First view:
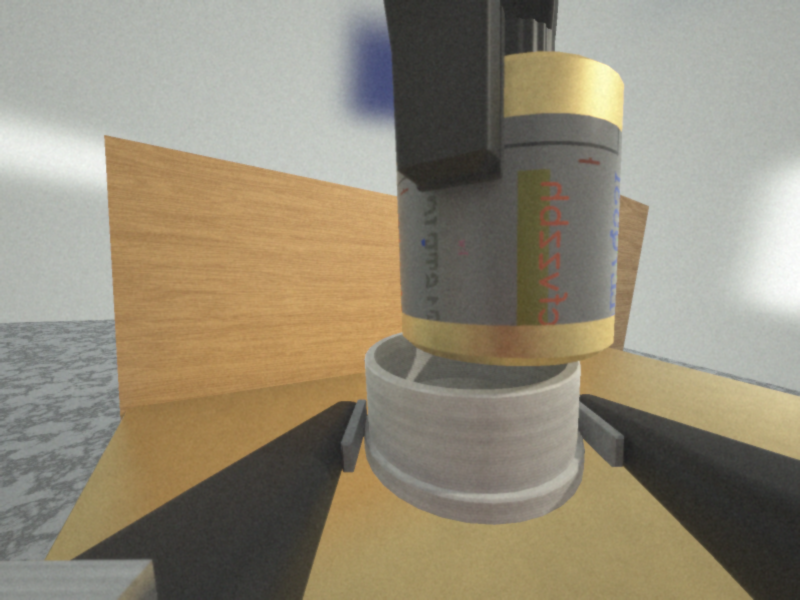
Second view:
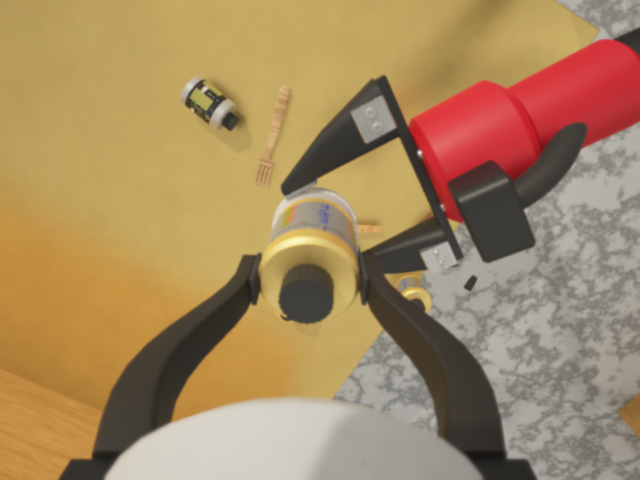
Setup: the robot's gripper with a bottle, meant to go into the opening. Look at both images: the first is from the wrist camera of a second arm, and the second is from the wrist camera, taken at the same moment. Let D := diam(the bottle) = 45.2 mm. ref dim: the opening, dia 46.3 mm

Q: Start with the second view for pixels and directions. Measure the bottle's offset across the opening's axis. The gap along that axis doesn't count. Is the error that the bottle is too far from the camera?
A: No

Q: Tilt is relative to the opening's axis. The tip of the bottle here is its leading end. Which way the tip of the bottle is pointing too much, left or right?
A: It points too much to the right.

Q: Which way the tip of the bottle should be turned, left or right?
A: It should be turned to the left.
